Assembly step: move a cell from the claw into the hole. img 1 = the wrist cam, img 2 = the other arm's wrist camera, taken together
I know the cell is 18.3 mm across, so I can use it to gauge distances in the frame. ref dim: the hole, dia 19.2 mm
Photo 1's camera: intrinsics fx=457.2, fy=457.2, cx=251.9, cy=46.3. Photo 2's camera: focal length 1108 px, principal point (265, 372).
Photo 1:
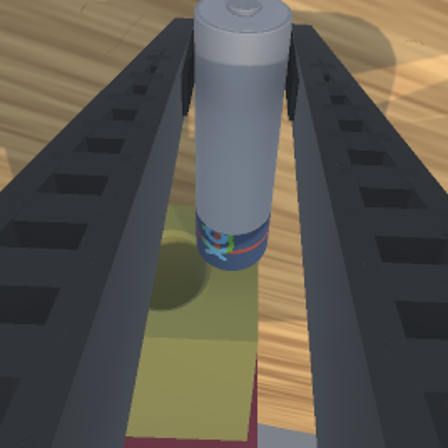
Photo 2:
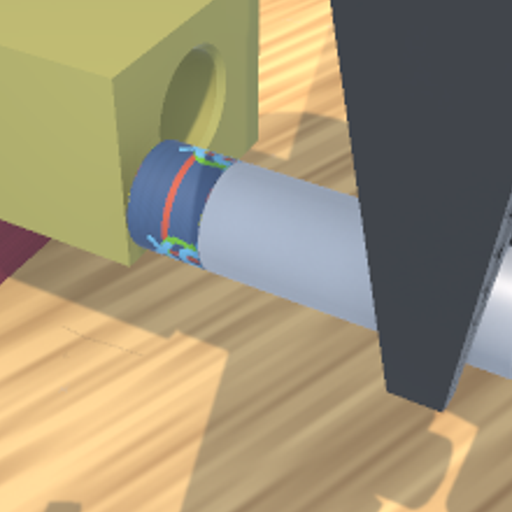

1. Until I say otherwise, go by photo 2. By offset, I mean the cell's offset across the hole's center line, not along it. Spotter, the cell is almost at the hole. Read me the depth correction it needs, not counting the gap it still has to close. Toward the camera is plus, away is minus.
-7 mm

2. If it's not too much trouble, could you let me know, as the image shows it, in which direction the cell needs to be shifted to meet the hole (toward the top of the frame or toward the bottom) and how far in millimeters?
Toward the top of the frame, 15 mm

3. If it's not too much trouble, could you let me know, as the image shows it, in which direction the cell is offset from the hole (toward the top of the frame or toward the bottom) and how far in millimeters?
Toward the bottom of the frame, 15 mm
